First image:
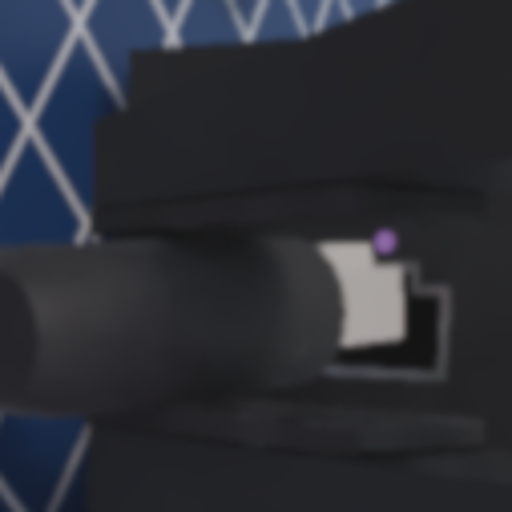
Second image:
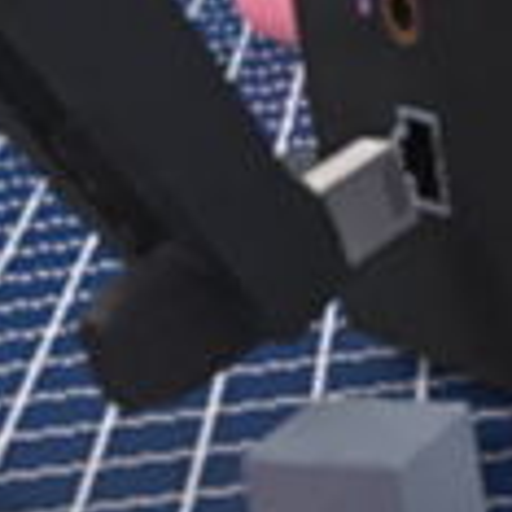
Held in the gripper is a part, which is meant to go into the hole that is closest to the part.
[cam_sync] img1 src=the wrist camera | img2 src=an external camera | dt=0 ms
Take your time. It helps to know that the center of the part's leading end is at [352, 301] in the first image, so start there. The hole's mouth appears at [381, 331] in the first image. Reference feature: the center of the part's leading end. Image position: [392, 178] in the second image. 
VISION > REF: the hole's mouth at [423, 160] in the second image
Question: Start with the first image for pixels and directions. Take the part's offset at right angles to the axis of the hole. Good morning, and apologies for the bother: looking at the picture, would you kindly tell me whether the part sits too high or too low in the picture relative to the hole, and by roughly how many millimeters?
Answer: Too high, by 2.2 mm
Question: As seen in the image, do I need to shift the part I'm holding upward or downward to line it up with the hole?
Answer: downward
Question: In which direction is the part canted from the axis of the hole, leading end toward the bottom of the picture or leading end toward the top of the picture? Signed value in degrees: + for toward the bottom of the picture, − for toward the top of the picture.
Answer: -9
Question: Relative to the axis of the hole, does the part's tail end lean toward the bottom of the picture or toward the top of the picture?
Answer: down
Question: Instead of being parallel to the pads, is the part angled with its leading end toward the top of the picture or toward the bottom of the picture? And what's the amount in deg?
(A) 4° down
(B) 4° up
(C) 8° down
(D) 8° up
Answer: B
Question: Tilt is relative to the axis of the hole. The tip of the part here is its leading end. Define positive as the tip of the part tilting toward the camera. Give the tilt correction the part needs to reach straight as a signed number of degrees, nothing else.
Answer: -10
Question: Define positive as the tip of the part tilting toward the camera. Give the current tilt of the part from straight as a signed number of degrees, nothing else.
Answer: 10
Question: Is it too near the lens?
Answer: No
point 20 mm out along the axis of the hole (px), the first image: [303, 317]
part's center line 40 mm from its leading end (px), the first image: [74, 326]
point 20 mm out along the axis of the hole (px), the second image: [299, 202]
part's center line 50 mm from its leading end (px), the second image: [113, 362]
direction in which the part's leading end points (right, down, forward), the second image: [0.71, -0.52, 0.47]
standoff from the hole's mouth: 0.39 cm
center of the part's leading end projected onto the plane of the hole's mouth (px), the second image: [415, 170]
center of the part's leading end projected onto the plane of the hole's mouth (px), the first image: [366, 304]
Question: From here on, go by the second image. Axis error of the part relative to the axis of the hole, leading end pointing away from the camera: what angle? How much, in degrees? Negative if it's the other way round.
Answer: 4
